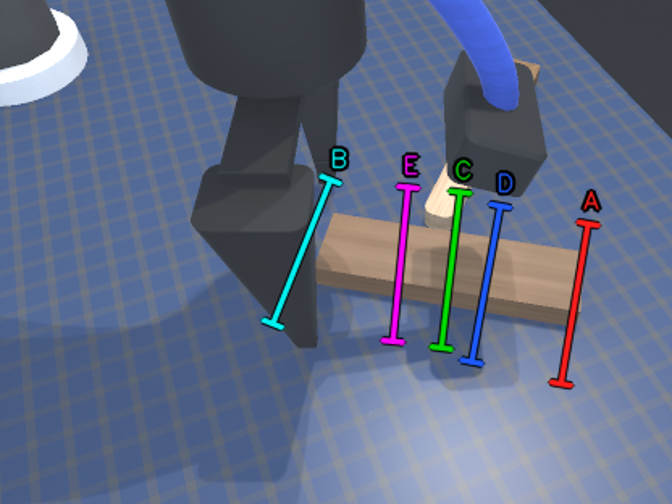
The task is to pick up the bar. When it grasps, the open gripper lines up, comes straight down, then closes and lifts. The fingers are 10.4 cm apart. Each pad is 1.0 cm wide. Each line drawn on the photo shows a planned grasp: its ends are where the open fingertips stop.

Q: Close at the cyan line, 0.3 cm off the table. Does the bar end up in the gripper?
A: No.
